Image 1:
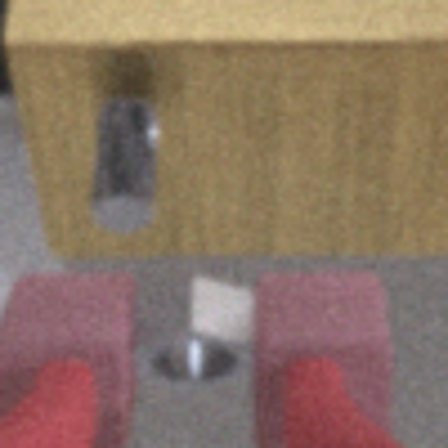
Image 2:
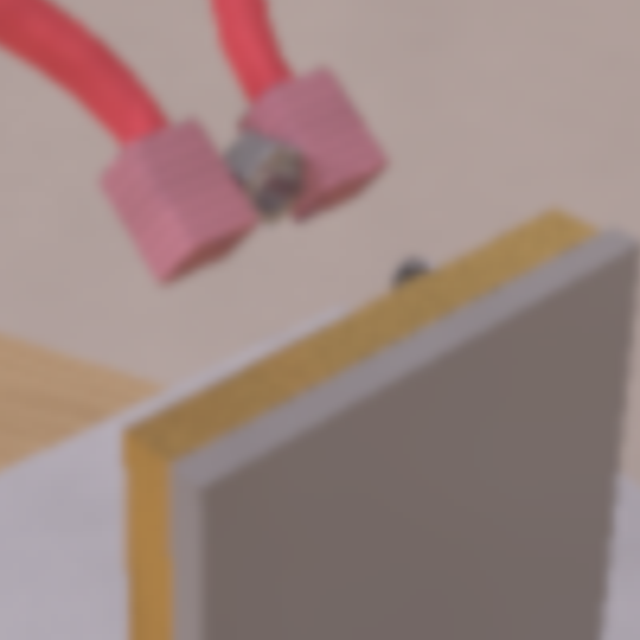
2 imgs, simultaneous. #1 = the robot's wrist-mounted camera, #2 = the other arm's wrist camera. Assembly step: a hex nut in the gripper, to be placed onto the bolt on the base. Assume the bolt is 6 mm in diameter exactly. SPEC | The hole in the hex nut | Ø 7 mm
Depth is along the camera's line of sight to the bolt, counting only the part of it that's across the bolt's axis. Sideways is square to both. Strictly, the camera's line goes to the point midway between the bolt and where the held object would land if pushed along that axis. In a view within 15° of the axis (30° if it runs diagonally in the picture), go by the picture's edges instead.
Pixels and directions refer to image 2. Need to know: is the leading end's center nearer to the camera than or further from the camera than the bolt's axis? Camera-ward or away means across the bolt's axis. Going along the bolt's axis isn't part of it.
nearer
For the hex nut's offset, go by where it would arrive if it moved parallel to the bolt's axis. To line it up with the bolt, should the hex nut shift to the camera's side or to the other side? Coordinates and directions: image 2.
the other side
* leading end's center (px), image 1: (194,306)
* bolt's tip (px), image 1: (122,217)
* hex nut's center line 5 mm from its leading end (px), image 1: (194,361)
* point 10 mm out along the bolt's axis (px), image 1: (116,314)
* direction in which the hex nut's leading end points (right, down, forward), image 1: [-0.03, -0.78, 0.63]
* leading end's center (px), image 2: (276,186)
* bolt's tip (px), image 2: (406,278)
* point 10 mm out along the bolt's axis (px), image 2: (345,244)
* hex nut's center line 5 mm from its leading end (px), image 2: (246,171)
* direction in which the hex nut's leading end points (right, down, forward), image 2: [0.73, 0.30, -0.61]
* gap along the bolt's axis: 14.2 mm
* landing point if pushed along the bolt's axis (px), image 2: (362,233)
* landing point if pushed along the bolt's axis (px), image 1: (198,163)
